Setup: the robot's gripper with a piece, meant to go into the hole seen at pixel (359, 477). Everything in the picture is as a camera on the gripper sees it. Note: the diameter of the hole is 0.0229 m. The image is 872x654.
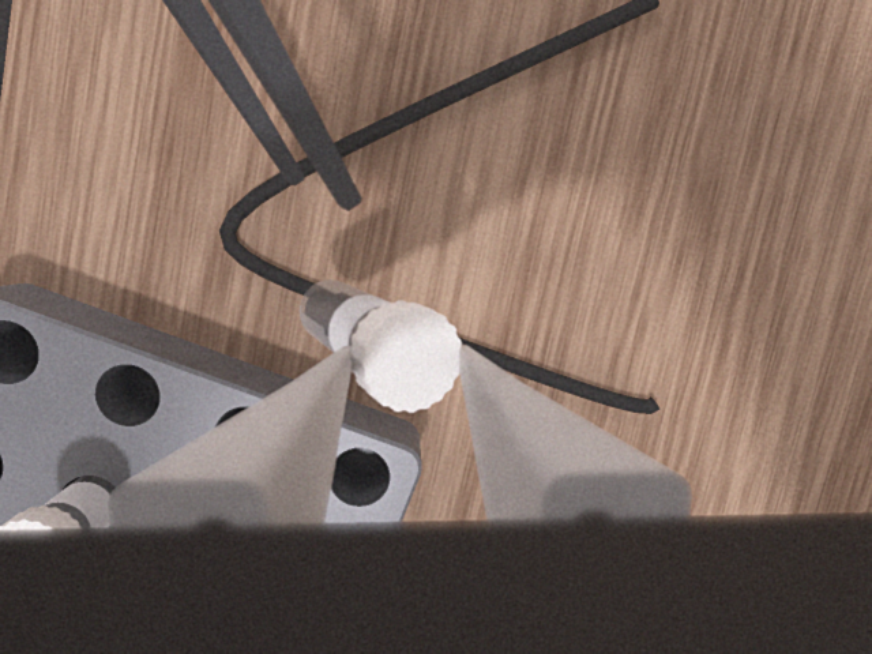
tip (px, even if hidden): [329, 309]
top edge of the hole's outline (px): [358, 447]
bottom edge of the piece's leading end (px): [329, 336]
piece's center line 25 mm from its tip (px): [351, 323]
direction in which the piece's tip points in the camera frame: [-0.42, -0.19, 0.89]
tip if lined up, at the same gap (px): [357, 489]
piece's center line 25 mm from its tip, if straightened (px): [319, 319]
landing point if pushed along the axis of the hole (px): [332, 305]

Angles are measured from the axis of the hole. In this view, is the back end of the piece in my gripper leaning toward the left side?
No

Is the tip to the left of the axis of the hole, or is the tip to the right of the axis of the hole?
left

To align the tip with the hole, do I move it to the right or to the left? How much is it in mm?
right, 8.4 mm

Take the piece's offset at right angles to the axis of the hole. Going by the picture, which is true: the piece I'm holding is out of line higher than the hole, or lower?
higher

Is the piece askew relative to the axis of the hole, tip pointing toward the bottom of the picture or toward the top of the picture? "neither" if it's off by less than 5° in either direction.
neither

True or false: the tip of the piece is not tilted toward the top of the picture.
False
